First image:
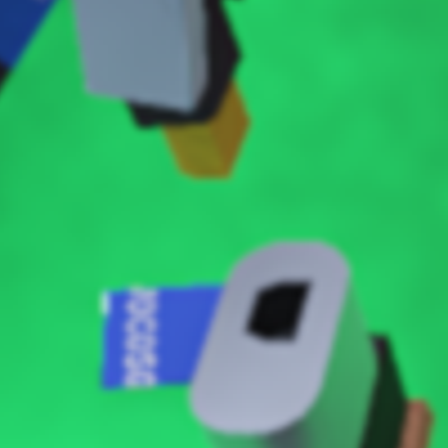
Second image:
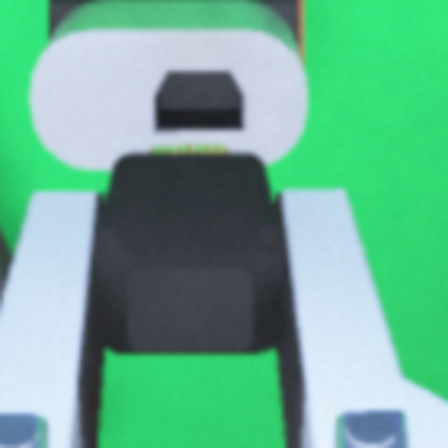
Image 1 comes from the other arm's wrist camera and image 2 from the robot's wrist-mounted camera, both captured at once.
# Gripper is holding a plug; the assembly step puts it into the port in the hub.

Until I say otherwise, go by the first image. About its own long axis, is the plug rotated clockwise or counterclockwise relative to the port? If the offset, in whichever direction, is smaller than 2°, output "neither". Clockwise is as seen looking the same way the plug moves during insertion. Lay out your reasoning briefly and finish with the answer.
Across its leading end, its midline runs from (189, 154) to (241, 150)
Matched to the port, that would run from (189, 154) to (241, 150)
So it's rolled about 0°
Answer: neither
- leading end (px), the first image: (214, 152)
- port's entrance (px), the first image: (277, 310)
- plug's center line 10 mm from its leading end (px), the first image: (197, 109)
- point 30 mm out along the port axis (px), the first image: (238, 204)
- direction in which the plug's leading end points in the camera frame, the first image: [0.21, 0.74, 0.64]
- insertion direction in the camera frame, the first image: [0.17, 0.73, 0.66]
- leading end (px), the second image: (189, 178)
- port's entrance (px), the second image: (199, 101)
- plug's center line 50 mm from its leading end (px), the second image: (190, 306)
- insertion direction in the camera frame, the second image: [-0.01, -0.15, 0.99]
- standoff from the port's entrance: 43.9 mm
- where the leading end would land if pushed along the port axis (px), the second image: (193, 99)
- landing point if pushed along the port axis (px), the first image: (274, 314)
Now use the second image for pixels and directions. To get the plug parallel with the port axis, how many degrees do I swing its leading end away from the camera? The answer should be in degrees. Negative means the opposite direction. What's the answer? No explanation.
-3
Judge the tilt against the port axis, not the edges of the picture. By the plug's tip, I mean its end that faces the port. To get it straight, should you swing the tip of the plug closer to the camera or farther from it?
closer
